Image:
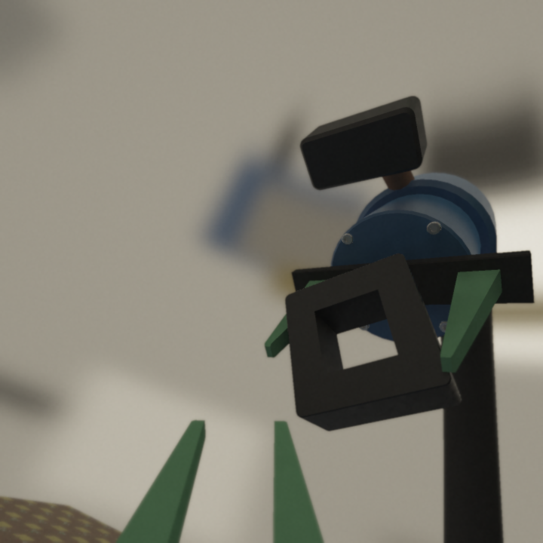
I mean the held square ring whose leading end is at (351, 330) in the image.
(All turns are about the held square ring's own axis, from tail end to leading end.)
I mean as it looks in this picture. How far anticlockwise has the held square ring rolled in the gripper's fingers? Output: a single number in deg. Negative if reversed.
19.6
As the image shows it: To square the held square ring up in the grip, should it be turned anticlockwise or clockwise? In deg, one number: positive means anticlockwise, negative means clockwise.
-19.6
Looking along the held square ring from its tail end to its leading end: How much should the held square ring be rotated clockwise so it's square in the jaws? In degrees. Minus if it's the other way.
-19.6
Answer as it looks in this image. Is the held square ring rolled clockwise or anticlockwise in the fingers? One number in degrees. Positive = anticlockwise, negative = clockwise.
19.6
